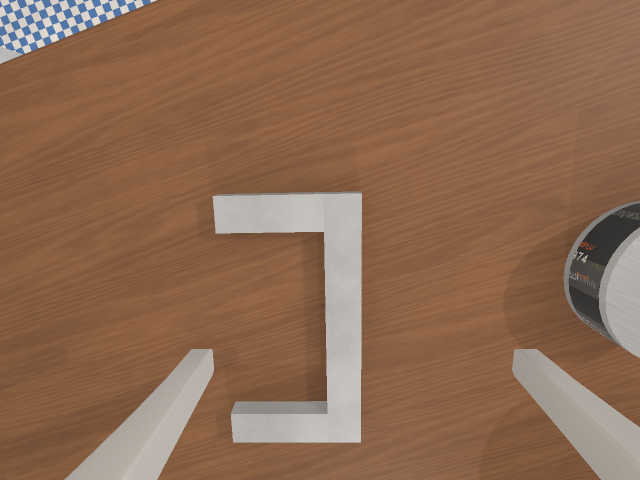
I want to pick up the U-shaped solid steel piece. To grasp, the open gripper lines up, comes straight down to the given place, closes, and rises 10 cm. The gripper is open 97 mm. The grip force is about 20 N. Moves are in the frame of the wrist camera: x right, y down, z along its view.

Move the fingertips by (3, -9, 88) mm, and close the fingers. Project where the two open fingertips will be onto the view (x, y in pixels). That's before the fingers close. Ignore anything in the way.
(263, 293) and (435, 292)

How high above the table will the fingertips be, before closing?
21 mm

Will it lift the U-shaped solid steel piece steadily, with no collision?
No

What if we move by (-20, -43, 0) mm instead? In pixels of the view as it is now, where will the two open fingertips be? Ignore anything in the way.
(153, 228) and (451, 225)

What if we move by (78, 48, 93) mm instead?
(394, 389) and (564, 390)
